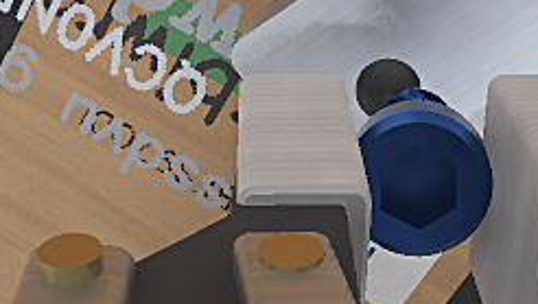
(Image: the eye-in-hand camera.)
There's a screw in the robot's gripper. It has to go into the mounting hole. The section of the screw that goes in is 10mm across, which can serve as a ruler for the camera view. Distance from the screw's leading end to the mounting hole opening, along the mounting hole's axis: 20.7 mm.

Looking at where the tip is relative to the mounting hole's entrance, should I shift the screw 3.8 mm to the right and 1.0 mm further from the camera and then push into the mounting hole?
Not yet. That move goes the wrong way. Swing the screw's tail end 5.7 degrees further from the camera, pivoting on its tip. Move the screw 3.8 mm to the left and 1.0 mm further from the camera. Then slide it straight in.

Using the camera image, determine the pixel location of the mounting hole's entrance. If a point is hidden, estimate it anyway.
(388, 90)

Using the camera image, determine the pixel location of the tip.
(416, 124)

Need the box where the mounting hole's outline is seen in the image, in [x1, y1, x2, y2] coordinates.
[355, 58, 421, 122]

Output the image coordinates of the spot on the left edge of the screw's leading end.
(381, 126)

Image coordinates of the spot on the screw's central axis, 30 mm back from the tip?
(417, 186)

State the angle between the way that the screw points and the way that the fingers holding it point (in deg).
15.6 degrees

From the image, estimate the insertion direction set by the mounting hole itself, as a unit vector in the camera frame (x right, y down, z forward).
[0.20, -0.36, 0.91]

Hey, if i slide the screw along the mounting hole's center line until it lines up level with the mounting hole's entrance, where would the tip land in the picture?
(412, 83)
